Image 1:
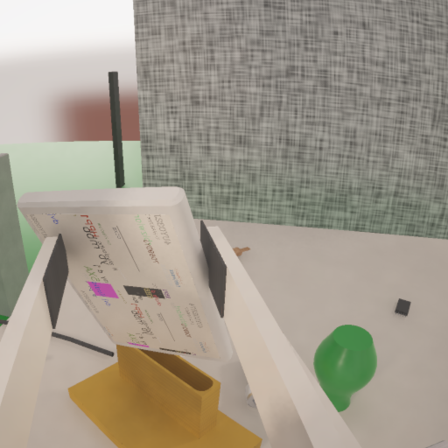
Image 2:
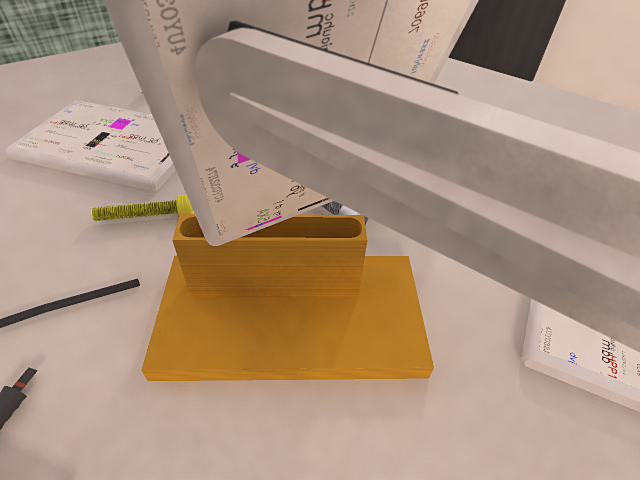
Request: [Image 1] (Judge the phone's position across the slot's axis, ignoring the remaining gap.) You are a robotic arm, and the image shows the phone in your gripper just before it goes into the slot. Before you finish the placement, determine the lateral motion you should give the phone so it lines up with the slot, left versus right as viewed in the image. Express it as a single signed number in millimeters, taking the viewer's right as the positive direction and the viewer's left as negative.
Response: -3.3 mm
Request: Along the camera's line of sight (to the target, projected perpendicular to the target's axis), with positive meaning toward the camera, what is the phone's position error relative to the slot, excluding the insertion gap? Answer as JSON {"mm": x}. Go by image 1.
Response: {"mm": 11.6}
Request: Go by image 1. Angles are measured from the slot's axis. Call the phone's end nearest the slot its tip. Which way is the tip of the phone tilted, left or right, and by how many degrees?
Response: Right, 14.8 degrees
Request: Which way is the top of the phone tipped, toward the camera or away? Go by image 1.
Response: toward
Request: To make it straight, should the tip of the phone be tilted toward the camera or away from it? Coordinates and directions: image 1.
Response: The tip should be tilted 19.8° toward the camera.
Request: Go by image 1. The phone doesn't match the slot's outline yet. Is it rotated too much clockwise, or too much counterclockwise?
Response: It's rotated too much counterclockwise.
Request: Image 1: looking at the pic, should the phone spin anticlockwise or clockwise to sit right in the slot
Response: clockwise
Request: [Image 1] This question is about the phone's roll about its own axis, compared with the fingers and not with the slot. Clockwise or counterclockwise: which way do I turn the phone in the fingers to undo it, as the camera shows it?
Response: counterclockwise
